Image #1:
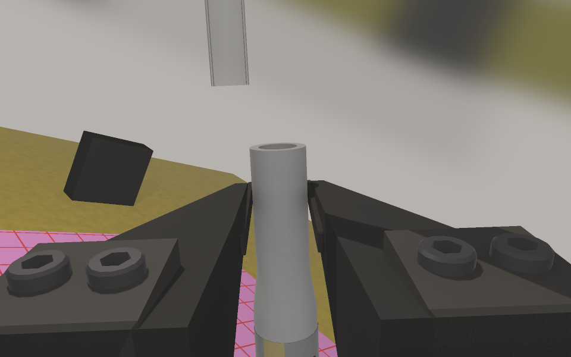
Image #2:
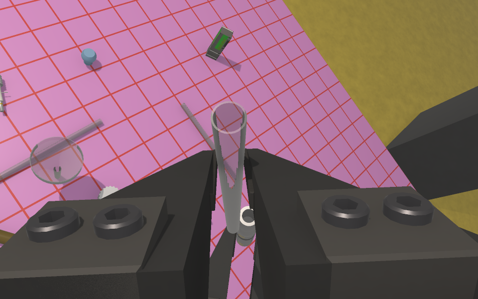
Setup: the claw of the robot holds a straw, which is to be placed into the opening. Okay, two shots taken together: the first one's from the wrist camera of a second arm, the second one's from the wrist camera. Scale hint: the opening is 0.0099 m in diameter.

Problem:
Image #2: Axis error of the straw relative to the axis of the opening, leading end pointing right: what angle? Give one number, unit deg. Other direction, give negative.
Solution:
0

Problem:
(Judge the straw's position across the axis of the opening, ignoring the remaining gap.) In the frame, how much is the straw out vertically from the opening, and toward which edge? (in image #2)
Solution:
10.4 mm, toward the bottom edge

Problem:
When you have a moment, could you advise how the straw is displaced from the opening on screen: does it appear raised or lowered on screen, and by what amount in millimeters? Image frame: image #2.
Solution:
Lowered, 10.4 mm

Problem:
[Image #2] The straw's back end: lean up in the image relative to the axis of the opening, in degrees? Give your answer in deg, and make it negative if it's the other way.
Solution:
0

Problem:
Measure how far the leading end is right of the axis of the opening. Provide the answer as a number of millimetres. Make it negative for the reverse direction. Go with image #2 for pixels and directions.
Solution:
-11.2

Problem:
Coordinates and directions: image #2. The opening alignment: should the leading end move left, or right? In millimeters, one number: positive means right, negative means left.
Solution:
11.2

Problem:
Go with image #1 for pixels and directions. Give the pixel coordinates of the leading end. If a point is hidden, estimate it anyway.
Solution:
[230, 85]

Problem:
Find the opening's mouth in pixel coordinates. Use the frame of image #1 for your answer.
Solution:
[277, 146]

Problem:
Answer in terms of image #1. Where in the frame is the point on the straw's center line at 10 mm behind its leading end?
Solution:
[227, 37]

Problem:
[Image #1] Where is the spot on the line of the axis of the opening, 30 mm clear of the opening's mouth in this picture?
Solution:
[271, 22]

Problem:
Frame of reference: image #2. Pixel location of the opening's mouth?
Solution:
[248, 215]

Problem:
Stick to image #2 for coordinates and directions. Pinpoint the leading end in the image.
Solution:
[233, 227]

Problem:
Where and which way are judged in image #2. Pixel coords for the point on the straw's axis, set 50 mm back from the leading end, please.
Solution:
[232, 213]

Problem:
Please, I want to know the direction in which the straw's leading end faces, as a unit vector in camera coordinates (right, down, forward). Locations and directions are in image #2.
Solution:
[-0.01, 0.36, 0.93]

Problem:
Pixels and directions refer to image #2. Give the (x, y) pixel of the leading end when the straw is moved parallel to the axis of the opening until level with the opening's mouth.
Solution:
[233, 230]

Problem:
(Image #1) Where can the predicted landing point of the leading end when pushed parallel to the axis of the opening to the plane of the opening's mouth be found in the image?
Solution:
[235, 155]

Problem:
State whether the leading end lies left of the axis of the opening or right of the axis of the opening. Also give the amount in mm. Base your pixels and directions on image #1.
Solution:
Left, 10.3 mm
